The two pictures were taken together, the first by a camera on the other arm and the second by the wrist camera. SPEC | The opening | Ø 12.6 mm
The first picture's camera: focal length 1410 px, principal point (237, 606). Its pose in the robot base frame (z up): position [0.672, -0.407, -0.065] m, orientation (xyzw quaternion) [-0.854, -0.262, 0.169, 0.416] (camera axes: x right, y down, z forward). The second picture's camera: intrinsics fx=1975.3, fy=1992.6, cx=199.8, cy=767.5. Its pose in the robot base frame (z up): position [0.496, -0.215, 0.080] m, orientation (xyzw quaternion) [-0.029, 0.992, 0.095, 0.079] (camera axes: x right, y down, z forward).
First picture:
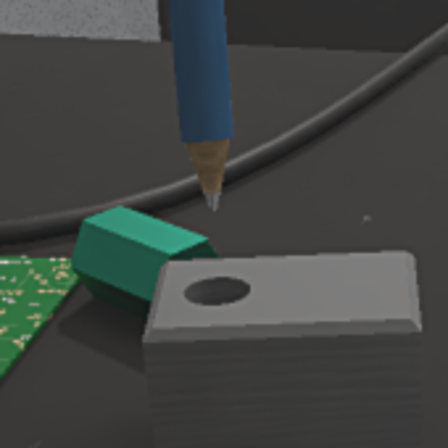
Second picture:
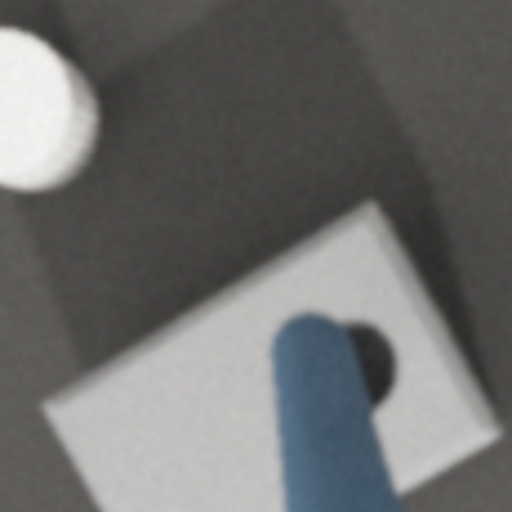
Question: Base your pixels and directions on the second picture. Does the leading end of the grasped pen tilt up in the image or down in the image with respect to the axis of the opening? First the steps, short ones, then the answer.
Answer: Leading end at (307, 334)
50 mm back along its center line: (325, 425)
If it were straight, that would be at (248, 320)
The difference has a component of 105.1 px down in the image
At about 10.99 px/mm, that's 105.1 / 10.99 = 9.6 mm
Its rear end leans asin(9.6 / 50) = 11° that way, so its leading end points up in the image
Final answer: Up
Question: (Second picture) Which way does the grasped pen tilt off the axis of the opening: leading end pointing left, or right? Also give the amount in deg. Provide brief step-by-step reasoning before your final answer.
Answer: Leading end at (307, 334)
50 mm back along its center line: (325, 425)
If it were straight, that would be at (248, 320)
The difference has a component of 75.9 px right
At about 10.62 px/mm, that's 75.9 / 10.62 = 7.1 mm
Its rear end leans asin(7.1 / 50) = 8° that way, so its leading end points left
Final answer: 8° left
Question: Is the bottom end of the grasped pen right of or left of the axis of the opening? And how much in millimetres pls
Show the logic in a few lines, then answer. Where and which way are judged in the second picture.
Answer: Leading end at (307, 334), opening at (349, 369)
Gap along the axis ≈ 17.4 mm
Pushed straight in, it lands at (322, 338)
Its miss has a component of 27.5 px left
Scale that way ≈ 7.91 px/mm
Offset = 27.5 / 7.91 = 3.5 mm
Final answer: 3.5 mm left
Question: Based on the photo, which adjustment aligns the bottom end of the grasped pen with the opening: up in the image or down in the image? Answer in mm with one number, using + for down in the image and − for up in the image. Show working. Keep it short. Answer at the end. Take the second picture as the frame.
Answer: Leading end at (307, 334), opening at (349, 369)
Gap along the axis ≈ 17.4 mm
Pushed straight in, it lands at (322, 338)
Its miss has a component of 31.0 px up in the image
Scale that way ≈ 8.17 px/mm
Offset = 31.0 / 8.17 = 3.8 mm
Final answer: 3.8
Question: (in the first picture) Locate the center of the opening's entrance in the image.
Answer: (217, 291)
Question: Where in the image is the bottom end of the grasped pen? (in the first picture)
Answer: (213, 210)
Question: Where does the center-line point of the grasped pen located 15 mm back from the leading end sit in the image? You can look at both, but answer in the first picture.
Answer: (205, 120)
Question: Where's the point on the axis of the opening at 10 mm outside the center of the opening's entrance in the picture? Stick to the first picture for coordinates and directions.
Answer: (212, 239)
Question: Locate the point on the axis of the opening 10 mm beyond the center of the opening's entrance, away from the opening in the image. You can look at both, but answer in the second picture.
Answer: (342, 368)
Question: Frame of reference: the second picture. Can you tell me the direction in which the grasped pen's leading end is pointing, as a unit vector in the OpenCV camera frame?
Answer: [0.02, -0.37, 0.93]
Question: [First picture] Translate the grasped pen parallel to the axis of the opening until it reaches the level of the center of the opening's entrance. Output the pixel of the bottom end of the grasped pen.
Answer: (221, 302)
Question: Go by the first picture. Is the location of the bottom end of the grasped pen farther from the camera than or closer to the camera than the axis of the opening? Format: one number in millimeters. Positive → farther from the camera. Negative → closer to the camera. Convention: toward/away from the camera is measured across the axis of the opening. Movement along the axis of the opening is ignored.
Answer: -5.1
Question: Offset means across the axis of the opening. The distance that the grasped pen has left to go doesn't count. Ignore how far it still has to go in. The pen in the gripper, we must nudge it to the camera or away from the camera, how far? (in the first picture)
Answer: Away from the camera, 5.1 mm.
